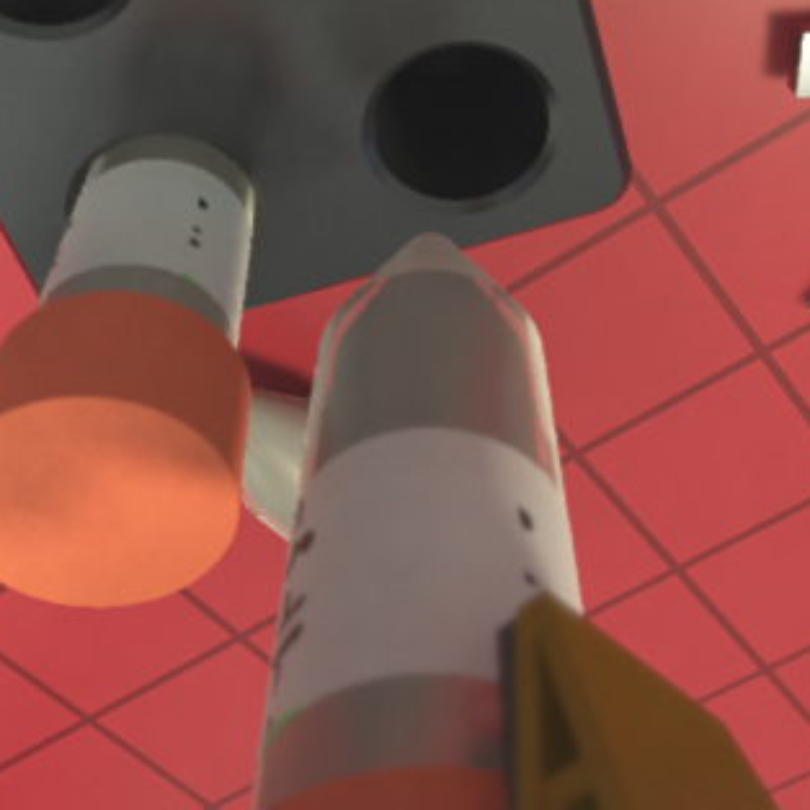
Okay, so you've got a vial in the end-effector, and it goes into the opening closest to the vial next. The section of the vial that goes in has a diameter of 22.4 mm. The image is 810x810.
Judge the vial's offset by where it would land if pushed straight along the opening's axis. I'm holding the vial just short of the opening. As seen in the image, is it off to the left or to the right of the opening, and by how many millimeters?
To the left, 5.9 mm

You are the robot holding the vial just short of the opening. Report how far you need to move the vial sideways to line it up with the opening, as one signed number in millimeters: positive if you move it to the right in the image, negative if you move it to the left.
+5.9 mm

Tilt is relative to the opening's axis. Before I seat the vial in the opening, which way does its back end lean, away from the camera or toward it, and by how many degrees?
Toward the camera, by 4 degrees.

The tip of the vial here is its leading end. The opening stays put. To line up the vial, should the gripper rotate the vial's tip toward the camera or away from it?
Rotate the tip 4° toward the camera.

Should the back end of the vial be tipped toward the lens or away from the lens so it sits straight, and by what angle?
Away from the lens, 4°

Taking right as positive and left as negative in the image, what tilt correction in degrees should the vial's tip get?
-3°

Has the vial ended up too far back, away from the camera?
Yes

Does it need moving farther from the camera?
No.

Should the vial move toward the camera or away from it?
toward
